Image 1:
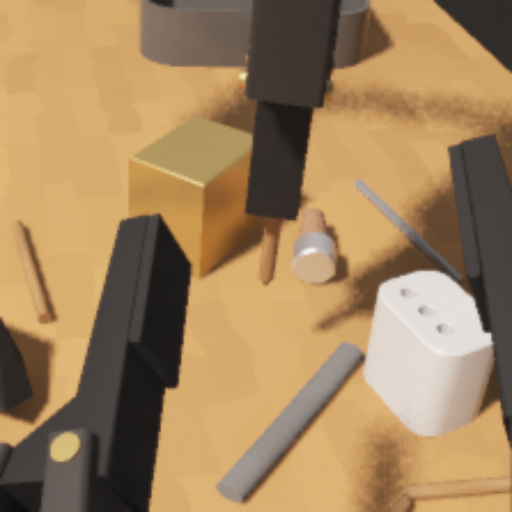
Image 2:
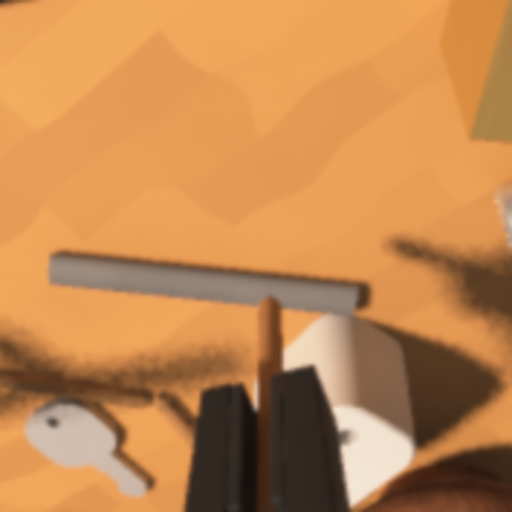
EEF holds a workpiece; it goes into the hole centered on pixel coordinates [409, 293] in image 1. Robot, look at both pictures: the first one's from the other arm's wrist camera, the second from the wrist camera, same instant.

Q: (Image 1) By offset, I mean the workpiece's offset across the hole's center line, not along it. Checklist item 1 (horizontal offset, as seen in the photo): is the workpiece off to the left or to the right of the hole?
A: Left
